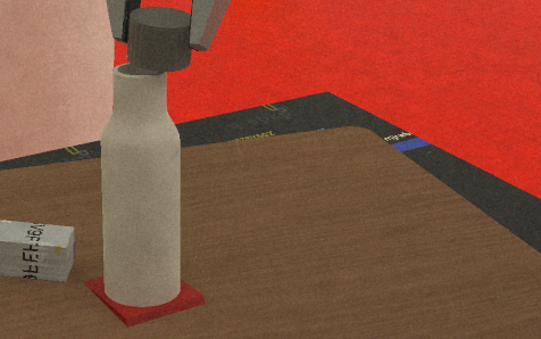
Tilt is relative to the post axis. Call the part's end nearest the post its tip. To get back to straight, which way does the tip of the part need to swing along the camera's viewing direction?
Toward the camera
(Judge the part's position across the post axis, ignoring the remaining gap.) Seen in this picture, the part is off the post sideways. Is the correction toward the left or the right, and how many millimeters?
Toward the left, 8.9 mm
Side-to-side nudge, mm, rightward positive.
-8.9 mm
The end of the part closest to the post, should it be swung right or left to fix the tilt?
It should be swung right.
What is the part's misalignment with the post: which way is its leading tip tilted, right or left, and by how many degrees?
Left, 5 degrees
